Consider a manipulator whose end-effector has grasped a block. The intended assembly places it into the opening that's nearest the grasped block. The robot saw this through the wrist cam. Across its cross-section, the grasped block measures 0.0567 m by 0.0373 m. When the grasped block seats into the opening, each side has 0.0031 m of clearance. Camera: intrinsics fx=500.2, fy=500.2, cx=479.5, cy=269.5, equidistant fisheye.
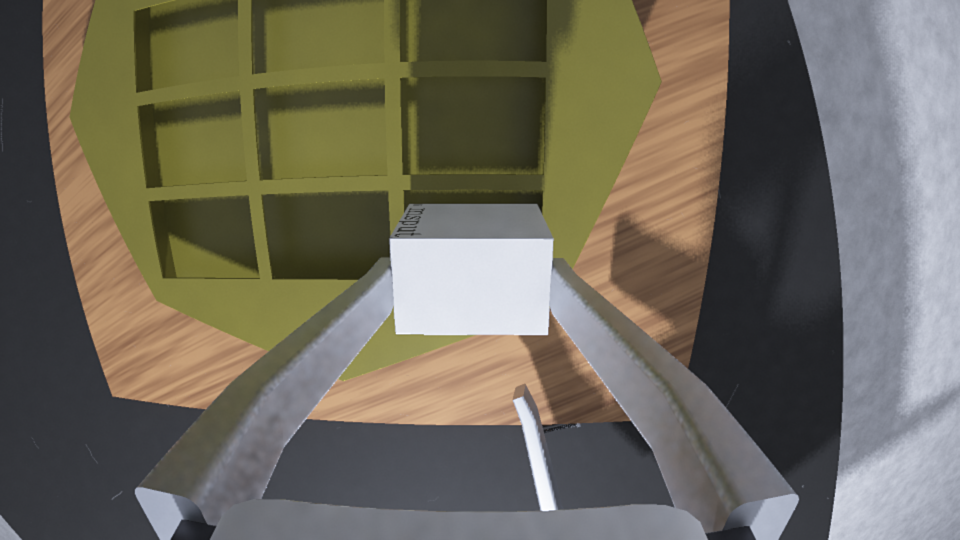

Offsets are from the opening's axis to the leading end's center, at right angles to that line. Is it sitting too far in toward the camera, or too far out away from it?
Too far out away from it
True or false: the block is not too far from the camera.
False
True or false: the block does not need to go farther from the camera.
True
